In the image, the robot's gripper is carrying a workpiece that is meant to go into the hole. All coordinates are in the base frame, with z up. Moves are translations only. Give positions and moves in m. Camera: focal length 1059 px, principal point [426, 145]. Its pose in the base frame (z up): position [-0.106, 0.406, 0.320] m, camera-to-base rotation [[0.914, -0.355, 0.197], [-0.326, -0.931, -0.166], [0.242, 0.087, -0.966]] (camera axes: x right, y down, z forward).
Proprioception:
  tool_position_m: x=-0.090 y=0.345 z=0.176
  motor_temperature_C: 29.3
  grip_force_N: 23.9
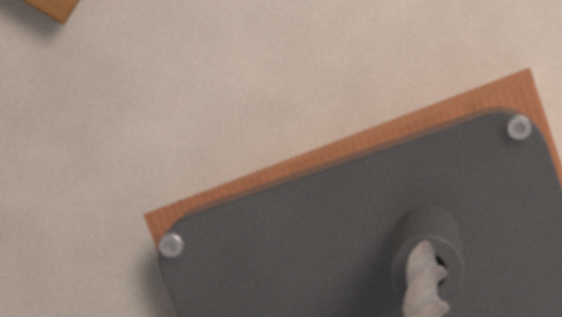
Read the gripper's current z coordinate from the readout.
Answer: 0.176
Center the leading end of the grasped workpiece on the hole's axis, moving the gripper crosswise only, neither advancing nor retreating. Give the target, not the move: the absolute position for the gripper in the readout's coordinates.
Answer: x=-0.091 y=0.342 z=0.176
